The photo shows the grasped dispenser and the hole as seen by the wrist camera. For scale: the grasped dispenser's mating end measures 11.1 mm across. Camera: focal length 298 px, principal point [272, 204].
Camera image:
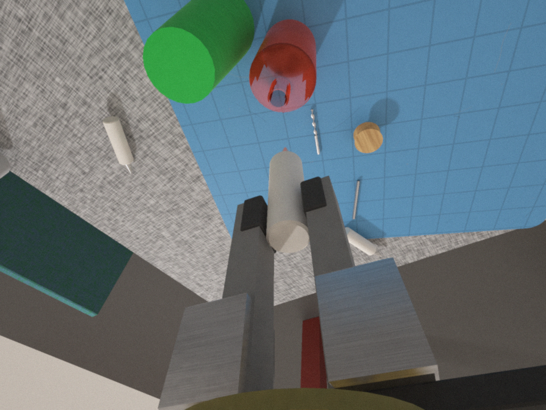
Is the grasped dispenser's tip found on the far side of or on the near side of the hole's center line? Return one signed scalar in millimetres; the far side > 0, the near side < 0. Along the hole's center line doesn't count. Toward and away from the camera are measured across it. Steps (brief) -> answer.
Leading end at [285, 149], hole at [278, 98]
Gap along the axis ≈ 40.2 mm
Pushed straight in, it lands at [289, 118]
Its miss has a component of 17.5 px to the far side
Scale that way ≈ 1.41 px/mm
Offset = 17.5 / 1.41 = 12.4 mm
=> 12.4

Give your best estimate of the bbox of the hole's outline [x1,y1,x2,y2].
[269, 90, 286, 107]

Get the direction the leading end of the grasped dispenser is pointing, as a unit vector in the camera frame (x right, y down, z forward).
[0.01, -0.61, 0.79]

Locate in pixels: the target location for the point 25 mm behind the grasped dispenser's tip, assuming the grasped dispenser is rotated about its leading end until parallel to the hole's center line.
[281, 173]

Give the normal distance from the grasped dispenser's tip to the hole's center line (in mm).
15.8

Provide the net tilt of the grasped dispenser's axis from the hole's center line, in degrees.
7
